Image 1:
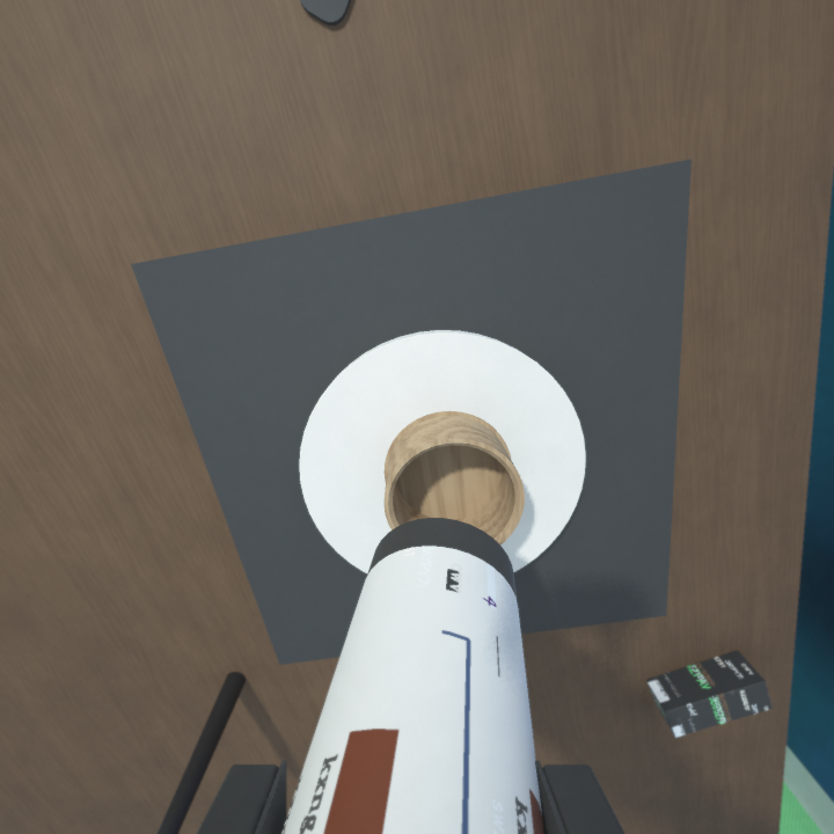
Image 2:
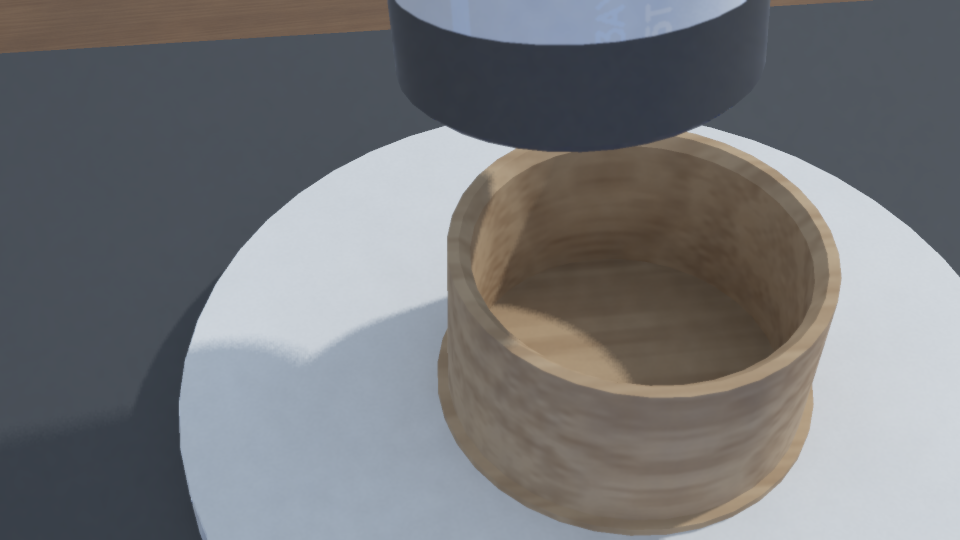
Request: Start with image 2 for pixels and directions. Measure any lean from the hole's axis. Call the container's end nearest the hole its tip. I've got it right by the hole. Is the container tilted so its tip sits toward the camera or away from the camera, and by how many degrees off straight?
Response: Tip toward the camera, 8°
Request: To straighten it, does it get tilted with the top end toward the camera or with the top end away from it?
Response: Top toward
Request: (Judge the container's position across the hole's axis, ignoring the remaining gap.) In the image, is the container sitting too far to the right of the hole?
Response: No
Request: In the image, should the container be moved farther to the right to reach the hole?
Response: Yes
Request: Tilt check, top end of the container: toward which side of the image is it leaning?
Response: Left
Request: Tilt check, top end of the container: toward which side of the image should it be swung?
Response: Right
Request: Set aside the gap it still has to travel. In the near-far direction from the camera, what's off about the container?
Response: It's too far from the camera.
